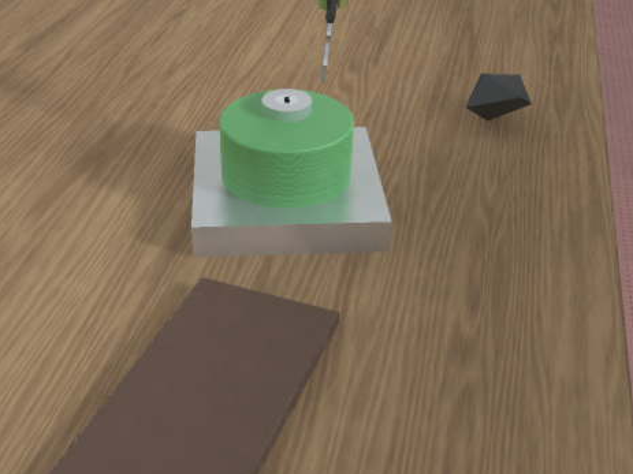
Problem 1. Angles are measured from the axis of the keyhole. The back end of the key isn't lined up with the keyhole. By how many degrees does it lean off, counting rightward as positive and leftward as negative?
+5°

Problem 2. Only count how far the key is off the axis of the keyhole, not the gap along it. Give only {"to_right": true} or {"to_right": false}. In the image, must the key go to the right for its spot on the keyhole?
{"to_right": false}

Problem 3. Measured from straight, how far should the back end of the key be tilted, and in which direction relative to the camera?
17°, toward the camera

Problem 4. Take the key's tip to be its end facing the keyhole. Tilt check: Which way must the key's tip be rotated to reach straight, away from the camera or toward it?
The tip must be rotated 17° away from the camera.

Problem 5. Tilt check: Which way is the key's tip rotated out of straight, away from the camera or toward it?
The tip is rotated 17° toward the camera.
